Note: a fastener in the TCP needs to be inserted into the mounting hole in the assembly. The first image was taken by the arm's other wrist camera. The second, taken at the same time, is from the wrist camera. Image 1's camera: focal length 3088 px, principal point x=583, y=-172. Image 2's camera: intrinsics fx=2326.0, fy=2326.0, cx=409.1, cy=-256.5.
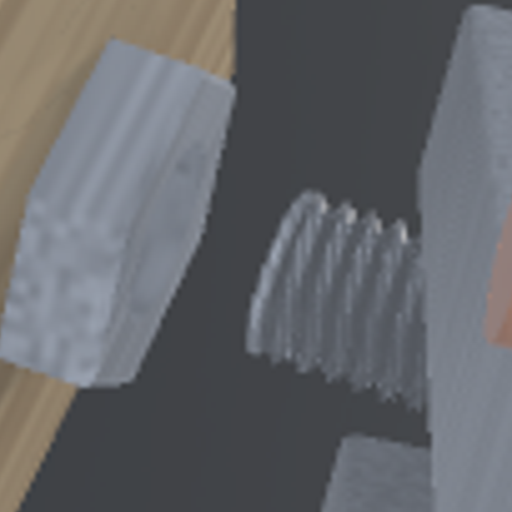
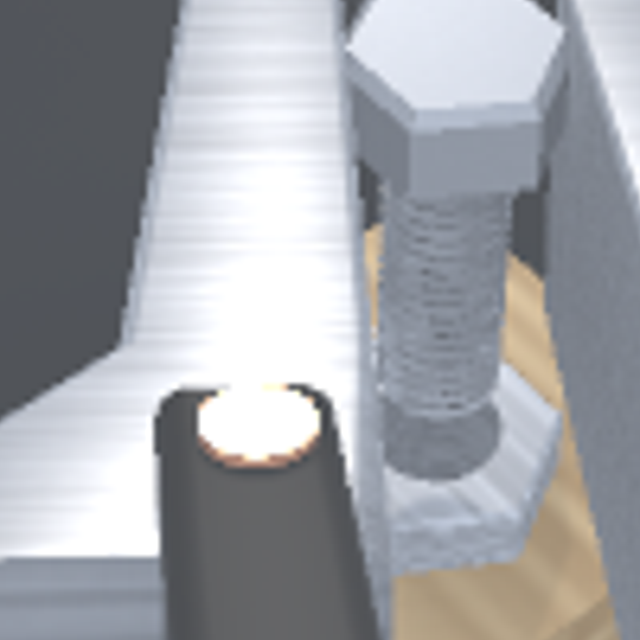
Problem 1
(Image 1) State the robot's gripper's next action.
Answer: It's lined up and straight, so push it straight in.
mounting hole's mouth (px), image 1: x=167, y=231
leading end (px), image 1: x=276, y=270
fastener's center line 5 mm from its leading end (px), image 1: x=381, y=306
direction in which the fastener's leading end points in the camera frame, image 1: [-0.94, -0.31, 0.11]
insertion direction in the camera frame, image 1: [-0.94, -0.31, 0.11]
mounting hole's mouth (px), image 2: x=433, y=426
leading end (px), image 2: x=437, y=371
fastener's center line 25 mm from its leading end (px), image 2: x=454, y=70
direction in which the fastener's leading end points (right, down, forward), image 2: [-0.03, 0.83, 0.56]
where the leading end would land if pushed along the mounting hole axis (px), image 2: x=434, y=427
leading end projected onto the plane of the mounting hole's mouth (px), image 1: x=166, y=232
